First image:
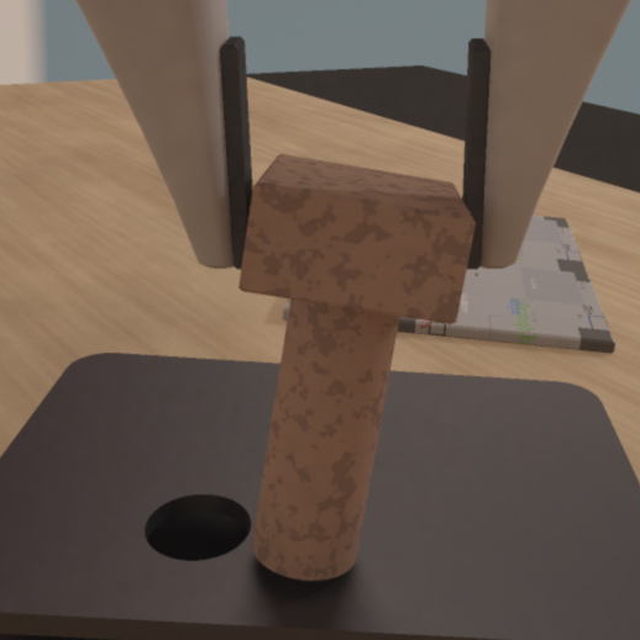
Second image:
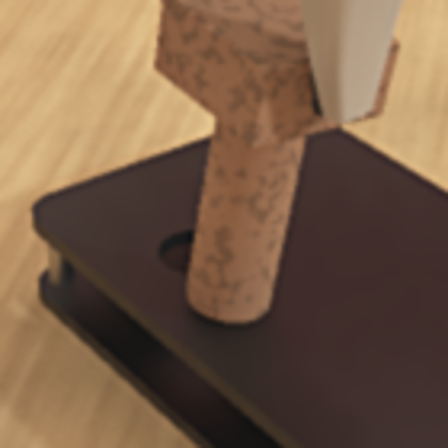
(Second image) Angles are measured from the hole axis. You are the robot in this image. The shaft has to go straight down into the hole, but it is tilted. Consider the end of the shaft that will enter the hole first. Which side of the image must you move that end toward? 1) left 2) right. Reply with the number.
2
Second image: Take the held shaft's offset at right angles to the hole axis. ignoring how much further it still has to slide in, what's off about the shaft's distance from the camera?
it's too close
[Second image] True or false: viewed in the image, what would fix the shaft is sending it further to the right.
False
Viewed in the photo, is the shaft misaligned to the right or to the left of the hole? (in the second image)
Right
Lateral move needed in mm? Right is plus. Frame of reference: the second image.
-5.1 mm
